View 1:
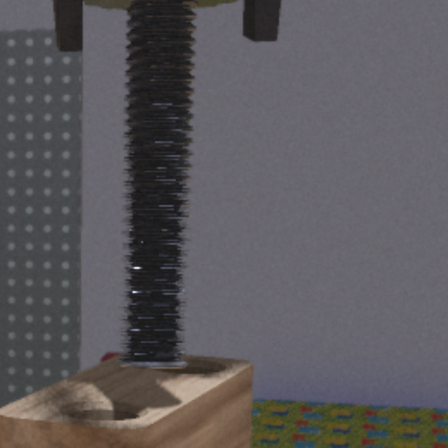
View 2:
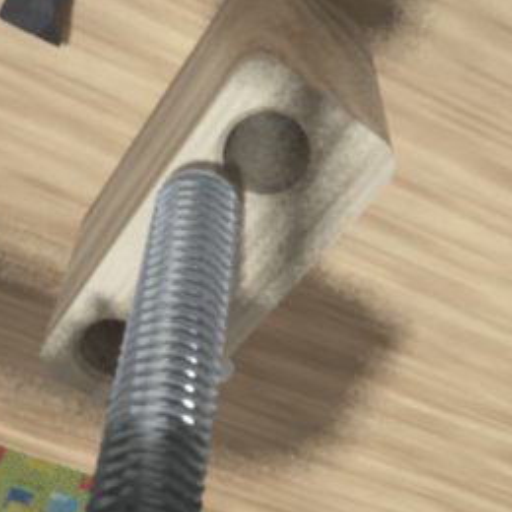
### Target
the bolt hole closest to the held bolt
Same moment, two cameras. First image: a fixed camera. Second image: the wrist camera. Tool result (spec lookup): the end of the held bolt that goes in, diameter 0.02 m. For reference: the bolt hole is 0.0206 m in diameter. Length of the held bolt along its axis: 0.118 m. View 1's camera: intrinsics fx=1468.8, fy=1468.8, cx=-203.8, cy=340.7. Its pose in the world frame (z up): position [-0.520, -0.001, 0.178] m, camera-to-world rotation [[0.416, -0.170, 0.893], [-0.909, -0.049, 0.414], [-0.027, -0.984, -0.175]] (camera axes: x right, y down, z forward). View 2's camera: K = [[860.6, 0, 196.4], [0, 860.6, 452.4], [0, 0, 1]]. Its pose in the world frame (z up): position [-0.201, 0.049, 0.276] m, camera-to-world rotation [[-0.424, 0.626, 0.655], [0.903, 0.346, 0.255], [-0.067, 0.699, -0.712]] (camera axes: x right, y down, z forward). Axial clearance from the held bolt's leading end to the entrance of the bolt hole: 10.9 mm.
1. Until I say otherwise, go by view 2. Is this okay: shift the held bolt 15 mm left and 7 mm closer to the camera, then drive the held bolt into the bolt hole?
No. That move goes the wrong way. Tilt the held bolt's tail end 2 deg right and 8 deg closer to the camera, pivoting on its tip. Shift the held bolt 15 mm right and 7 mm closer to the camera. Then push it straight in.
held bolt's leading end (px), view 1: [152, 366]
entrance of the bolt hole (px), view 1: [103, 410]
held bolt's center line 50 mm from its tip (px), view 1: [156, 189]
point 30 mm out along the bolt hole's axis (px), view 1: [104, 304]
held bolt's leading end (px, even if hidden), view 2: [198, 204]
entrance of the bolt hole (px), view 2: [266, 158]
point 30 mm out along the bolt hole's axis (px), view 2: [265, 224]
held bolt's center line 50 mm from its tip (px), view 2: [171, 360]
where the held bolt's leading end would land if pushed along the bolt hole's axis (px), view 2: [201, 181]
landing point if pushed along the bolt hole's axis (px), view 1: [151, 404]
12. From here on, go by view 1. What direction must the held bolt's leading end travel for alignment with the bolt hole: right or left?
left
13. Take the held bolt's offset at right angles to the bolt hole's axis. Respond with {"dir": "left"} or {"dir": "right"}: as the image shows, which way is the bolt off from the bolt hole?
{"dir": "right"}
